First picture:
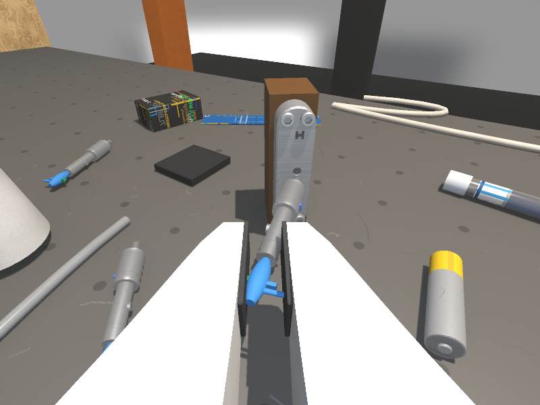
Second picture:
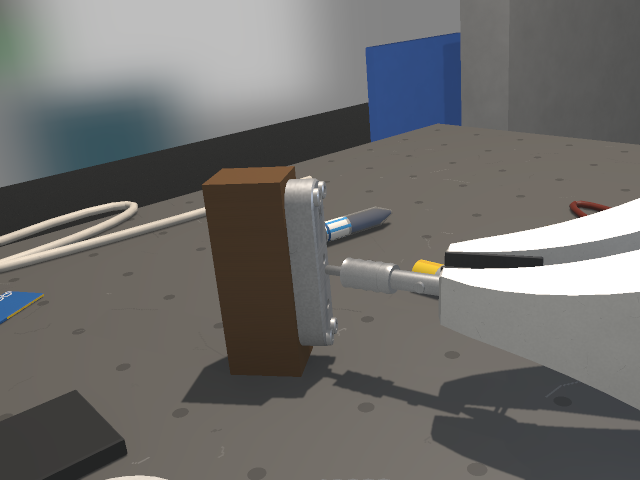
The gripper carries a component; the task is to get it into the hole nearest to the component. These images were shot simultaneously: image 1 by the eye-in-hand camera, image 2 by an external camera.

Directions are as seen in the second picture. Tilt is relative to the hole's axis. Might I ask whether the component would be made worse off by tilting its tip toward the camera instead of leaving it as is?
No
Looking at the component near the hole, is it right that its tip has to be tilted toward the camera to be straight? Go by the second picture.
Yes
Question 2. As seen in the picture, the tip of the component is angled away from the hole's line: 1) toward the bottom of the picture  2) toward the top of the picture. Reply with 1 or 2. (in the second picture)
2
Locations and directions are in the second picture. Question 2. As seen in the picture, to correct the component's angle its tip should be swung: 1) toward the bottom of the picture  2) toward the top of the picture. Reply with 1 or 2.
1
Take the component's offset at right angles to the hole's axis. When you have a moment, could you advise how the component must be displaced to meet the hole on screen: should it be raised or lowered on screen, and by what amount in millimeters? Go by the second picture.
Raised, 4.2 mm
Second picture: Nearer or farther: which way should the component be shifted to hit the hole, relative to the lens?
Nearer
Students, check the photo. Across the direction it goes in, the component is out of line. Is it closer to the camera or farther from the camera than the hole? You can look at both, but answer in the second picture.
Farther
